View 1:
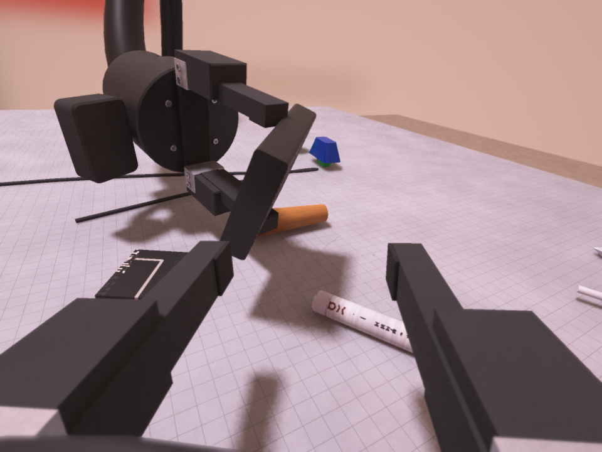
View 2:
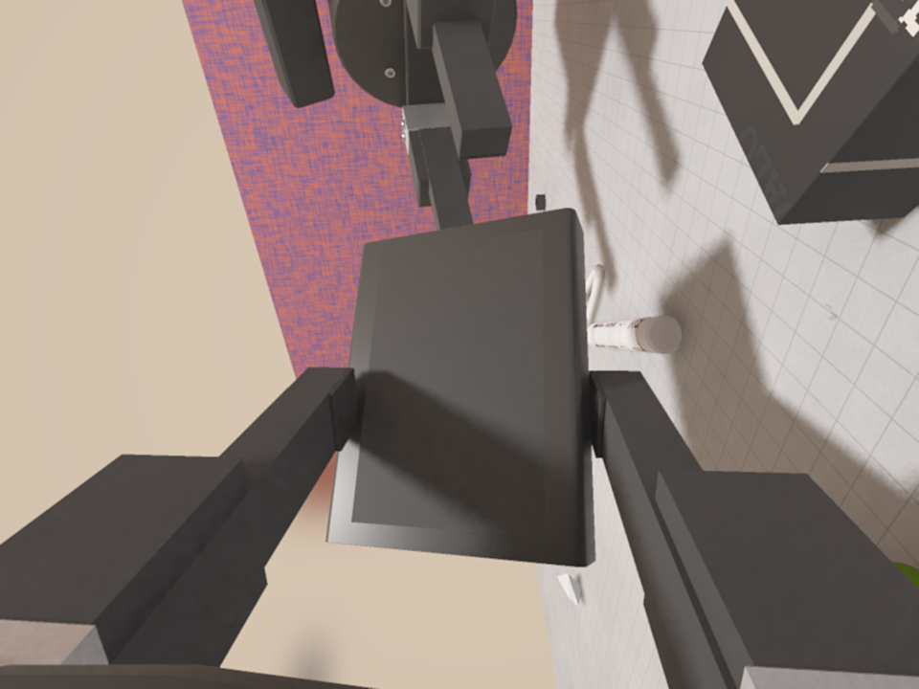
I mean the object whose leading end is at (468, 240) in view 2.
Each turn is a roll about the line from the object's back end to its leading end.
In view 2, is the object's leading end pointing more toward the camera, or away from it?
Away
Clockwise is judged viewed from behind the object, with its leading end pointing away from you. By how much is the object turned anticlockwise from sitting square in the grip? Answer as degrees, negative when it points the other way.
18
